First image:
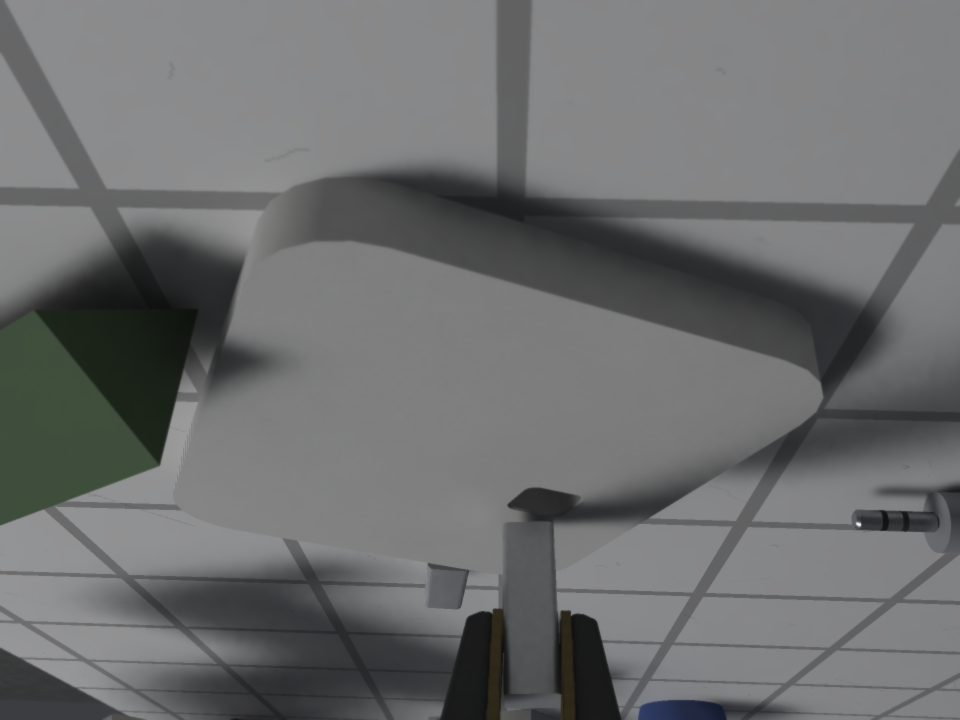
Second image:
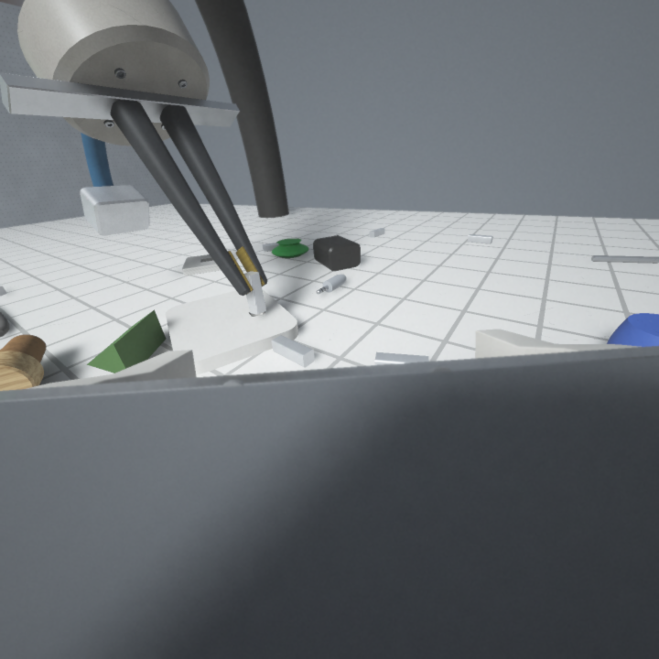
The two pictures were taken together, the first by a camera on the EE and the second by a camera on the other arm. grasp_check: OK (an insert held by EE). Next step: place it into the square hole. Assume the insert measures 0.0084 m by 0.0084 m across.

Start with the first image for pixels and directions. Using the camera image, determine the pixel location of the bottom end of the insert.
[527, 532]
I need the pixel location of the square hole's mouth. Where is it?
[544, 502]
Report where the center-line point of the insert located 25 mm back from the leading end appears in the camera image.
[532, 690]
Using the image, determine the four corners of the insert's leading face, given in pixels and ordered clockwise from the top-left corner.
[501, 522], [553, 521], [552, 542], [502, 543]
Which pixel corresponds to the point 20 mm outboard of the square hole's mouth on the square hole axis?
[544, 628]
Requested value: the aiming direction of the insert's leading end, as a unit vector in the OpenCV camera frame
[0.00, -0.82, 0.57]
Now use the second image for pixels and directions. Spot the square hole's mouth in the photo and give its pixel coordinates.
[256, 312]
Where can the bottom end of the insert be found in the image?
[258, 311]
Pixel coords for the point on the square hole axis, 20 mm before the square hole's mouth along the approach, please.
[251, 285]
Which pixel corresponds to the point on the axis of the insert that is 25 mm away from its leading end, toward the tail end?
[250, 275]
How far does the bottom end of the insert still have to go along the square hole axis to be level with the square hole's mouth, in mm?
3 mm
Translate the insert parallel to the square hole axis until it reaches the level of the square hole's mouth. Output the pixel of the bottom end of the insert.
[259, 315]
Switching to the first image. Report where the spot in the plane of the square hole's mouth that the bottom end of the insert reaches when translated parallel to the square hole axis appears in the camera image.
[527, 514]
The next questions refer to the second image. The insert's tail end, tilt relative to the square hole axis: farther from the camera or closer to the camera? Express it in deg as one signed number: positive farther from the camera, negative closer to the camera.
4
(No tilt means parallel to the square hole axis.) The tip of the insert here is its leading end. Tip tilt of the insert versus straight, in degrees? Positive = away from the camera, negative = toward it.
-4°
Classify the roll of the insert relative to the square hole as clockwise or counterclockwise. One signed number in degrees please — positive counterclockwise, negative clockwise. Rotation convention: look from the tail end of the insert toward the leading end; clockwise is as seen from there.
25
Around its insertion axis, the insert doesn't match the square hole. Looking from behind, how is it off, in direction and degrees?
Counter-clockwise by 25°
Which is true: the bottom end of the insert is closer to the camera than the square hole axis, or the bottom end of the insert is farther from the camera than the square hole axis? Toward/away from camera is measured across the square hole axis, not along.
closer
